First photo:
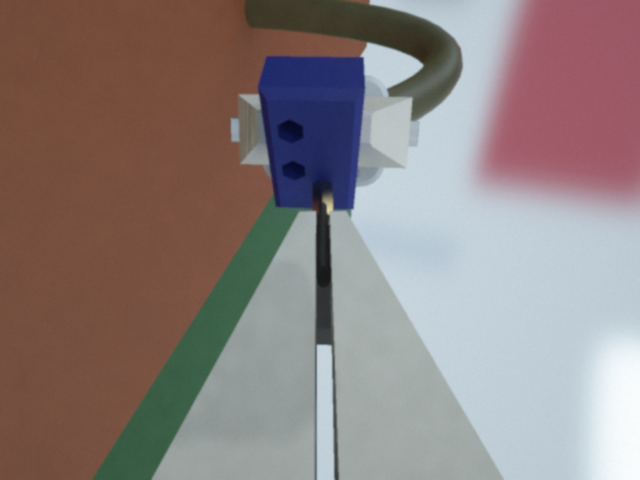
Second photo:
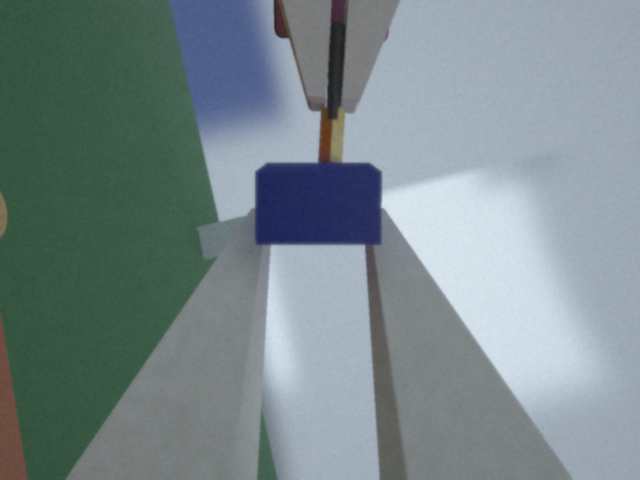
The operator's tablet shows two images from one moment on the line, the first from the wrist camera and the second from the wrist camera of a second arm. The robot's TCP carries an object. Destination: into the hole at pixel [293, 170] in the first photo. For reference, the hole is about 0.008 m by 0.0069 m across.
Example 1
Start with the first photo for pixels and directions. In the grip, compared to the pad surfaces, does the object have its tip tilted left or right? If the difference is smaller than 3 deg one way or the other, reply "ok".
ok

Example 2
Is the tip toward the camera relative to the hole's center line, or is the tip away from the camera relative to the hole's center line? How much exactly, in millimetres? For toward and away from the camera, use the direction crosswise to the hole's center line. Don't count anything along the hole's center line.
away, 3.5 mm

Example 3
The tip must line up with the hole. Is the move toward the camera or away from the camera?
toward

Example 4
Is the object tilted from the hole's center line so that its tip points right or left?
left

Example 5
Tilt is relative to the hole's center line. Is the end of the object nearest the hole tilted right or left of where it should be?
left

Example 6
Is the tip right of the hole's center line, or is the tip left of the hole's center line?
right

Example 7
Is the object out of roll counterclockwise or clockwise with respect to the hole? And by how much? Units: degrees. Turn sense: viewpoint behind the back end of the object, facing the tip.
0.0 deg
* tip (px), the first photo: x=322, y=186
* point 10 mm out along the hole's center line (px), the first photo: x=290, y=194
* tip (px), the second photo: x=329, y=163
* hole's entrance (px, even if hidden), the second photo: x=295, y=173
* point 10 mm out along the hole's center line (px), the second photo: x=295, y=134
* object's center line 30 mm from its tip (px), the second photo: x=336, y=40
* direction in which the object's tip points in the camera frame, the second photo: [-0.06, 1.00, 0.07]
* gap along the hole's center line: 1.7 mm
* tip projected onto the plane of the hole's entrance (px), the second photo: x=329, y=170
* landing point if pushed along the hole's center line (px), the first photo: x=322, y=182

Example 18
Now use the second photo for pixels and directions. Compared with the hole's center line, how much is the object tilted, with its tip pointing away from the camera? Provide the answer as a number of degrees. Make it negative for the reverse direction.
2.1

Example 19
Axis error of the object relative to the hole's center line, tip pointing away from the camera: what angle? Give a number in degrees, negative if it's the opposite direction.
2.1
